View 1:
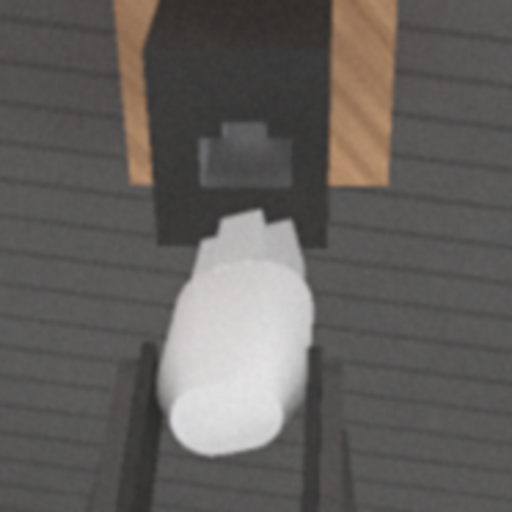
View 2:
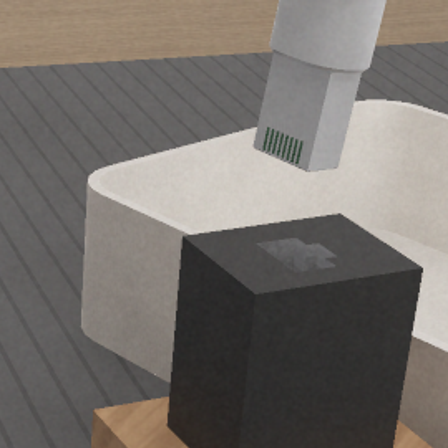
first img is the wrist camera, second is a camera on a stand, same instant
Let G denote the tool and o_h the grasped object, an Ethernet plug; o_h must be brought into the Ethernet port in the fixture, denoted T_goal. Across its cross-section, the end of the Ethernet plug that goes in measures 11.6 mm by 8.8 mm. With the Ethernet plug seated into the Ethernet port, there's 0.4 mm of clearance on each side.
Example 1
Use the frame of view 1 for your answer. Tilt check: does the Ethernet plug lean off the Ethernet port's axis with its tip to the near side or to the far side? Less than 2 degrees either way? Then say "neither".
Far side

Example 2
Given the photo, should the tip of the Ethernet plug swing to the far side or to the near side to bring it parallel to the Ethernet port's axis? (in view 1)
Near side

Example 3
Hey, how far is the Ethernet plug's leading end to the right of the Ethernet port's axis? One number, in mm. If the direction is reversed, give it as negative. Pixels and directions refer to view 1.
2.5

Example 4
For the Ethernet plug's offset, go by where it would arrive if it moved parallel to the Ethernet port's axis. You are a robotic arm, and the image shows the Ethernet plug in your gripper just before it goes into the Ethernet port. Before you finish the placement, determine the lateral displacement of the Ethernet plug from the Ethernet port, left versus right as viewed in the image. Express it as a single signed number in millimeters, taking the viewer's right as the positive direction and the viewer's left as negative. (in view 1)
+2.5 mm

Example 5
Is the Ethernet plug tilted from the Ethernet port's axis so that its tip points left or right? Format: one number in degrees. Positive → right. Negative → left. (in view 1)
1

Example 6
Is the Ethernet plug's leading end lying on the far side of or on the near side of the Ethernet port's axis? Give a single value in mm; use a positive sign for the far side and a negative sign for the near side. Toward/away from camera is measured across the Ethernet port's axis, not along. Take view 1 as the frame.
3.3

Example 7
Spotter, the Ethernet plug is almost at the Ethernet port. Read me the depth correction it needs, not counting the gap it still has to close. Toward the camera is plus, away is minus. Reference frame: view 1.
+3.3 mm

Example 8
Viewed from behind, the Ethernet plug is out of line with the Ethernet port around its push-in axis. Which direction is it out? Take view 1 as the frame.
Counterclockwise

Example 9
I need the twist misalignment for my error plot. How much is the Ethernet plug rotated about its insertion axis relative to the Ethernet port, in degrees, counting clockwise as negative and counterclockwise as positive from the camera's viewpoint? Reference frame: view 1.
15°

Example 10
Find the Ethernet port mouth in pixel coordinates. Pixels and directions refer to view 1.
(245, 163)

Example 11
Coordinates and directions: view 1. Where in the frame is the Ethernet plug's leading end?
(253, 252)

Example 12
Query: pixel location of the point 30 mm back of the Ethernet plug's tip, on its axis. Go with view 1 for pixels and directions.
(233, 373)

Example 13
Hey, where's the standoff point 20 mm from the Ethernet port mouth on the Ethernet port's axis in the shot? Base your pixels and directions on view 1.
(234, 241)

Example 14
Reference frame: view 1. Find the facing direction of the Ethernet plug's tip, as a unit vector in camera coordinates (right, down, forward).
[0.09, -0.50, 0.86]

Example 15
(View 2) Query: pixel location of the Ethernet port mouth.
(295, 254)

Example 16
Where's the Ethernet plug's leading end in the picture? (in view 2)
(294, 158)

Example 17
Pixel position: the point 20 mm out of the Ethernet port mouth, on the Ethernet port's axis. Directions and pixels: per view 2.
(310, 132)

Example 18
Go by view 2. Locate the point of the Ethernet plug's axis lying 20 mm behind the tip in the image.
(325, 25)

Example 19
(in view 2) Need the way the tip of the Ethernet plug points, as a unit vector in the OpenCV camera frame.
[-0.13, 0.87, 0.48]

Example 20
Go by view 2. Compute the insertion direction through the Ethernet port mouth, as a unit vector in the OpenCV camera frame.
[0.00, 0.85, 0.53]

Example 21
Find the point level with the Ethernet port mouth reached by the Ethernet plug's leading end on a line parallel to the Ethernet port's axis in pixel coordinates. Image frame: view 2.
(282, 262)

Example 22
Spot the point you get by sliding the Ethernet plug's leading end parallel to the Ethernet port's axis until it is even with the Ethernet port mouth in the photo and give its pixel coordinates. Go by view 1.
(261, 186)
